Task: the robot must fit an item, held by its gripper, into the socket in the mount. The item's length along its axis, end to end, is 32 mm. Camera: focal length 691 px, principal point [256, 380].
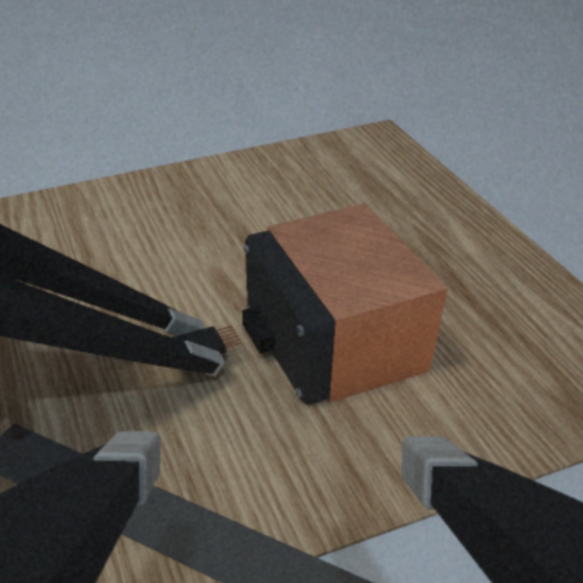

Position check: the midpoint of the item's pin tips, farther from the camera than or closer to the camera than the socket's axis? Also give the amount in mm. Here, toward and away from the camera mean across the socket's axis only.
Hard to tell from this view: probably between 8.0 mm closer and 3.0 mm farther. I'd look again from closer, or from another side.
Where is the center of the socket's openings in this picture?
[250, 331]
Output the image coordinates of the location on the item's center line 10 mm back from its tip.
[215, 340]
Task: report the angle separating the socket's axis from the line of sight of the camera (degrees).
75.4
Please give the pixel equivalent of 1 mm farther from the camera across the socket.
0.6
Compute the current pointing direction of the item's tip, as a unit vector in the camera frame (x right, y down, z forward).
[0.93, -0.28, 0.24]
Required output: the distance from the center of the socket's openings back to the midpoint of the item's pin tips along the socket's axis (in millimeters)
6.3
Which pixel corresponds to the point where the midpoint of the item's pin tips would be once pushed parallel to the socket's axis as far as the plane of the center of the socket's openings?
[249, 330]
